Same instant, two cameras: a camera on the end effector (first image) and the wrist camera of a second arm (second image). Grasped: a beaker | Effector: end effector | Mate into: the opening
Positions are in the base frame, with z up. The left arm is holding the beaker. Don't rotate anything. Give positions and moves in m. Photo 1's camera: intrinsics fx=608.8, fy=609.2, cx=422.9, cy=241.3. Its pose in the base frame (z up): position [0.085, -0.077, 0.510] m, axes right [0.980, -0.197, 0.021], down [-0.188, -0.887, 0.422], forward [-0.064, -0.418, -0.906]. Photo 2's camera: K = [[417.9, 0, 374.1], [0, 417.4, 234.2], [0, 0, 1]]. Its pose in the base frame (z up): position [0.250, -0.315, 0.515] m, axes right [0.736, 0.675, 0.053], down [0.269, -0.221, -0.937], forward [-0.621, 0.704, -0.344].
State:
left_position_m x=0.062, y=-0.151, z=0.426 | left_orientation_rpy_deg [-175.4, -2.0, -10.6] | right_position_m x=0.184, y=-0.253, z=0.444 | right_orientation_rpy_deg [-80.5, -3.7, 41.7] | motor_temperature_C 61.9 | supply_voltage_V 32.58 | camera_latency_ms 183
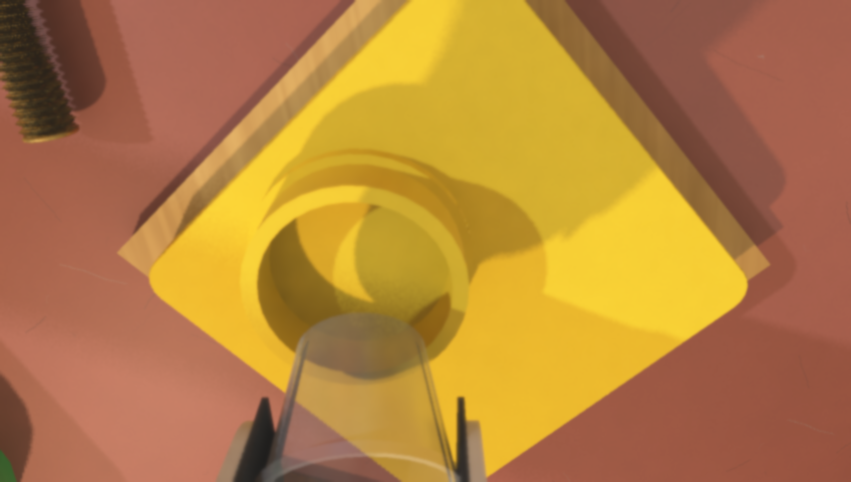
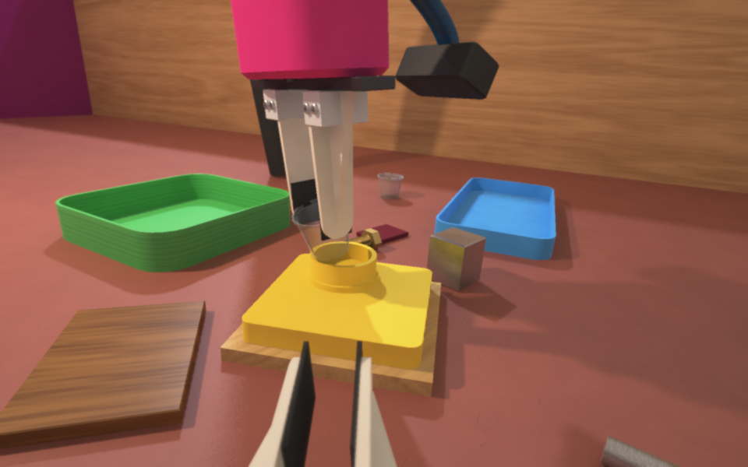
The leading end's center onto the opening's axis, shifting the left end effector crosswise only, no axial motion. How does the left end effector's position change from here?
x=0.001, y=0.011, z=0.000
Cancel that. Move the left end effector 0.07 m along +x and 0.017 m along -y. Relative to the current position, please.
x=0.070, y=-0.017, z=0.000
